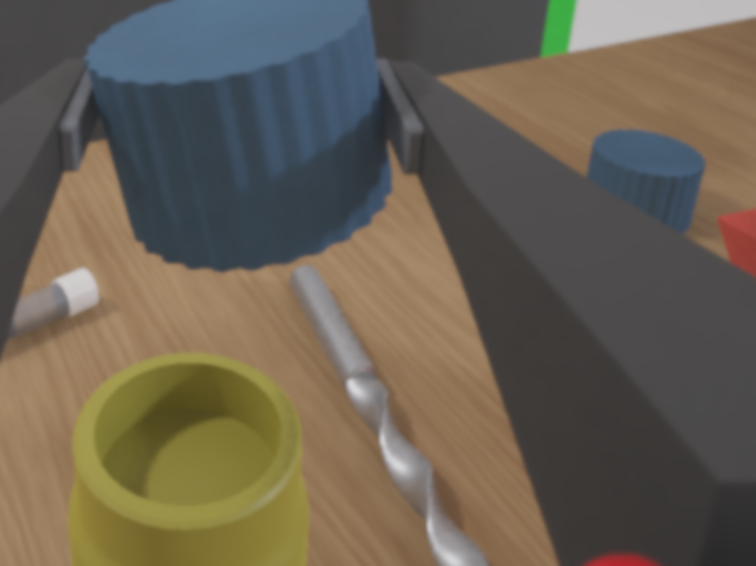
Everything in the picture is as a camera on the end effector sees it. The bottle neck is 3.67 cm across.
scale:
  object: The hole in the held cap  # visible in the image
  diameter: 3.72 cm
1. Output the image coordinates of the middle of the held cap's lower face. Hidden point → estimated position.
(259, 193)
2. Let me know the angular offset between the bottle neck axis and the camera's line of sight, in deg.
45°
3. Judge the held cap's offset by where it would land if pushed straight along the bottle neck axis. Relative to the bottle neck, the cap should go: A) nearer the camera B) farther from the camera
A
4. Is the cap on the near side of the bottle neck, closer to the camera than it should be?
No
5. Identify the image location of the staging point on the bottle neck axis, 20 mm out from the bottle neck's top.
(186, 326)
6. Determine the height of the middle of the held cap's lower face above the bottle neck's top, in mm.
34.5 mm
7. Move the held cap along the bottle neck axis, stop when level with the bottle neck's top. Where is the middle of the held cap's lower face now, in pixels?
(255, 363)
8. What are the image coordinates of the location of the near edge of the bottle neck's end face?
(182, 521)
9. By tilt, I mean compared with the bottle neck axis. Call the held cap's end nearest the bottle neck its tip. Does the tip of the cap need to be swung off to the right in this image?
No.
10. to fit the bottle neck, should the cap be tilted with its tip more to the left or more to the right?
left
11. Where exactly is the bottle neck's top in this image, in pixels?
(187, 427)
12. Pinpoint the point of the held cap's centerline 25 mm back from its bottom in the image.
(229, 49)
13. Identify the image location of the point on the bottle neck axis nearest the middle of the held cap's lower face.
(185, 245)
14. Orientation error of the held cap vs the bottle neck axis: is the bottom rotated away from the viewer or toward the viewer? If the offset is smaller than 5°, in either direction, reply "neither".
neither
